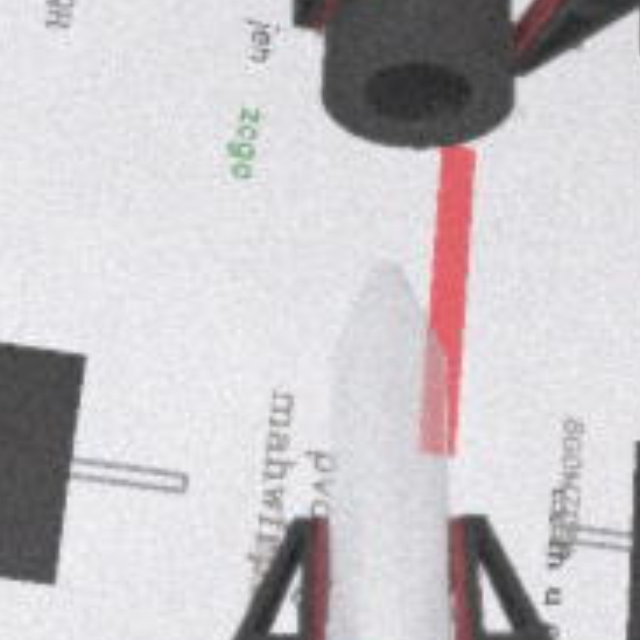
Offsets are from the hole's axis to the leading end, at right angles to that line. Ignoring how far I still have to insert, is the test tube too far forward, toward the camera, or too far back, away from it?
It's too far forward.
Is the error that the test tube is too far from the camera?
No
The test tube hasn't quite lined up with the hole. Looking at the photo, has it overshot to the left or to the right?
It has overshot to the left.
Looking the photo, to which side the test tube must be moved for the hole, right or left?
Right
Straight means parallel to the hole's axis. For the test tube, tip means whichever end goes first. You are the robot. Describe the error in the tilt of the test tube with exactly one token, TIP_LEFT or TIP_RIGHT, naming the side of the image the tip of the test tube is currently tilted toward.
TIP_LEFT
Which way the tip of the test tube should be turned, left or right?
It should be turned to the right.
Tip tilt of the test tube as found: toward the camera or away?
As found, the tip is tilted 2° toward the camera.
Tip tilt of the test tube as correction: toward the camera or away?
As correction, the tip should be tilted 2° away from the camera.
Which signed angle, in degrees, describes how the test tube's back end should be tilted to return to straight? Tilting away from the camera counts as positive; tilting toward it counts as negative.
-2°
